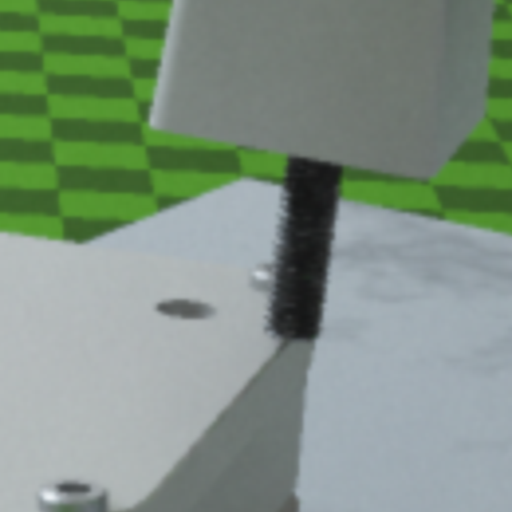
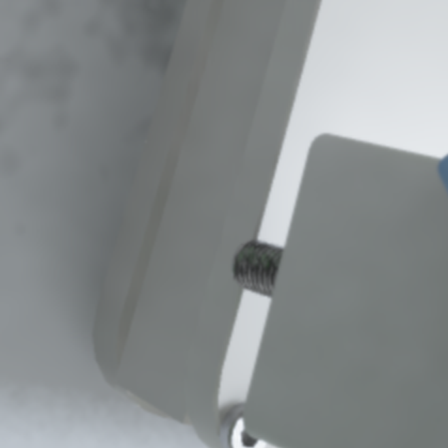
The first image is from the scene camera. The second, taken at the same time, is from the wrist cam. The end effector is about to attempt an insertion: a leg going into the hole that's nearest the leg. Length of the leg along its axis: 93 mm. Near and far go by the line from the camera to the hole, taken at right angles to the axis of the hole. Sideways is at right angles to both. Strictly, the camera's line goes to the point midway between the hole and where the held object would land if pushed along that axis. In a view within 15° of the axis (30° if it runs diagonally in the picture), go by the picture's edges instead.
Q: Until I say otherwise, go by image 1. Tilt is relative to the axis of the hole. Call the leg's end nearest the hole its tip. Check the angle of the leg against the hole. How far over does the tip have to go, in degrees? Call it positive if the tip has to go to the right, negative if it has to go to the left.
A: +3°

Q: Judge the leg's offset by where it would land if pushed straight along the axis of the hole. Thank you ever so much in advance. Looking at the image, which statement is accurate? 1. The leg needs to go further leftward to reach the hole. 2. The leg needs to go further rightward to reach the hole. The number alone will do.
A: 1

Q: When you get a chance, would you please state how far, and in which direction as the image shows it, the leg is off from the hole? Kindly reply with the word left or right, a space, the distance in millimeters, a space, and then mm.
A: right 10.8 mm

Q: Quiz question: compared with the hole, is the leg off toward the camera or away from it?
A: Toward it

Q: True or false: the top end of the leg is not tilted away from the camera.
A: True

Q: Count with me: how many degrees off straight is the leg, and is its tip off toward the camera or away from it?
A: 2 degrees, away from the camera.

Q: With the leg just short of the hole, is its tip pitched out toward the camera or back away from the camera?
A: Back away from the camera
